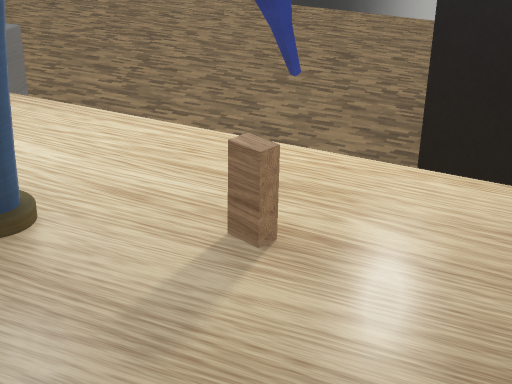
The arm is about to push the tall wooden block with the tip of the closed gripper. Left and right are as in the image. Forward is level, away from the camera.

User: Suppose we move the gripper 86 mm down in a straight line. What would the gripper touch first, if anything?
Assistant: Nothing
